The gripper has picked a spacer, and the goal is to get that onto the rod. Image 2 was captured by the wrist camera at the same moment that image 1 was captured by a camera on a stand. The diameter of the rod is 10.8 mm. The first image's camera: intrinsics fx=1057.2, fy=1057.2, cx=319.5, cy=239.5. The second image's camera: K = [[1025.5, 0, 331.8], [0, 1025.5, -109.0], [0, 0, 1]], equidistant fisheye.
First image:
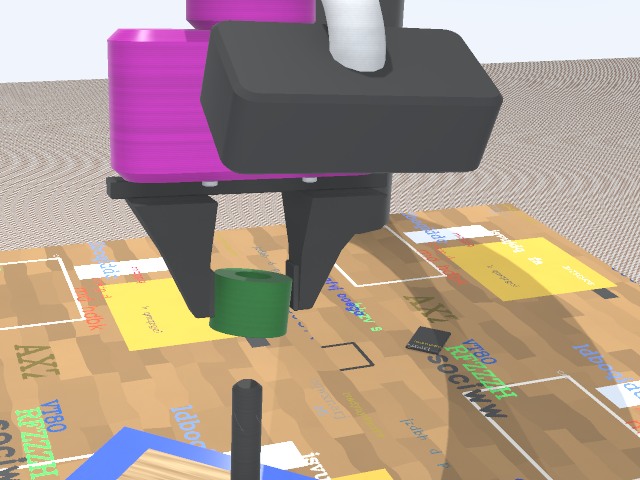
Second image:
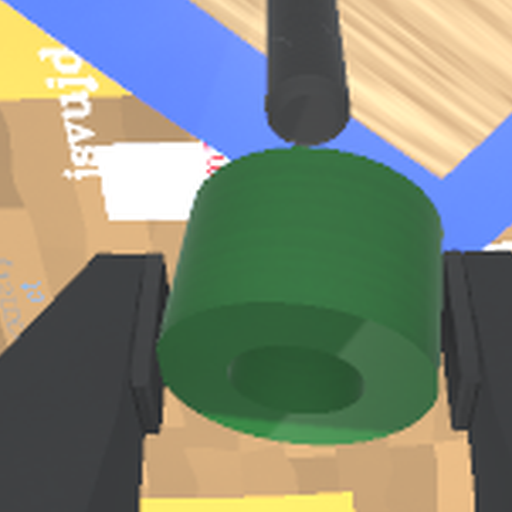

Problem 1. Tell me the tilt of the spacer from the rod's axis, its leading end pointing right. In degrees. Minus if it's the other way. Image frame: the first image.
-5
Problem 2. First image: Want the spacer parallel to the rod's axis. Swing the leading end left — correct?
No
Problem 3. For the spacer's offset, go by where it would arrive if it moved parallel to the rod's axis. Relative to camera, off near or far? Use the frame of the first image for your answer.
Far
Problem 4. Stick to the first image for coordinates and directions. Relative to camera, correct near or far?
Near
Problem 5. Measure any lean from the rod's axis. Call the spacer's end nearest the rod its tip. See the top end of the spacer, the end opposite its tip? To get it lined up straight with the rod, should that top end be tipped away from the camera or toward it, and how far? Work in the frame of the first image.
Toward the camera, 14 degrees.
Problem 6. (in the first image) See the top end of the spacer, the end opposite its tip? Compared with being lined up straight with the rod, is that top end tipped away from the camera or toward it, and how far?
Away from the camera, 14 degrees.
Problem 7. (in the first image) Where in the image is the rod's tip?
(247, 383)
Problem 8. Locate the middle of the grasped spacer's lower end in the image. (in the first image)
(247, 329)
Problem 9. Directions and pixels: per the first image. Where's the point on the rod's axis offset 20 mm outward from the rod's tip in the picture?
(248, 333)
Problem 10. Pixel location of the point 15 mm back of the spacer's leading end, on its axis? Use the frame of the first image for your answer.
(252, 286)
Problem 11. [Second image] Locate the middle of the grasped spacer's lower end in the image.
(316, 230)
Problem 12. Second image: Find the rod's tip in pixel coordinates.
(308, 119)
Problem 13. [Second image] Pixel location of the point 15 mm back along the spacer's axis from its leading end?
(300, 347)
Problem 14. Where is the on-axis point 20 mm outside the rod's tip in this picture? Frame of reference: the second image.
(315, 217)
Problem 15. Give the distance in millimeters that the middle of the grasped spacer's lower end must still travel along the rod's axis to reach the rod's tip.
21 mm
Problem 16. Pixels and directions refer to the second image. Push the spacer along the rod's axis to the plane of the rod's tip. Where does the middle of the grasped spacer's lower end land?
(309, 125)
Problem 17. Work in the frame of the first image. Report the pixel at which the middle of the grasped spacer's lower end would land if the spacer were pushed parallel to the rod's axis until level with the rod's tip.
(246, 382)
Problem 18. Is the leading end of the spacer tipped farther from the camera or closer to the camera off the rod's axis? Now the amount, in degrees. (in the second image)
Closer, 12°
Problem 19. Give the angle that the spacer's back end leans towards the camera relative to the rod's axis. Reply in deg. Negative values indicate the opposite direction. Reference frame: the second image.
-12
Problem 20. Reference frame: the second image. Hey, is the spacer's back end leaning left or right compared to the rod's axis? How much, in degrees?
Left, 9°
